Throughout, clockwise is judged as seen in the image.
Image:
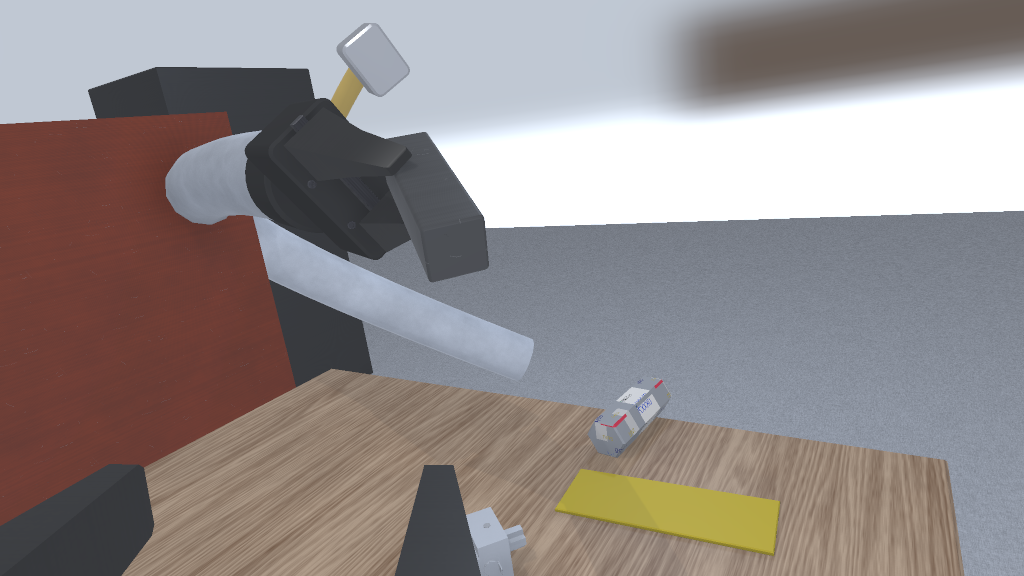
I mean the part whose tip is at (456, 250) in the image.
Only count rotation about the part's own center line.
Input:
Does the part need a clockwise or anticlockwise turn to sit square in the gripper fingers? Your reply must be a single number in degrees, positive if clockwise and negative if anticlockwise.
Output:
-28
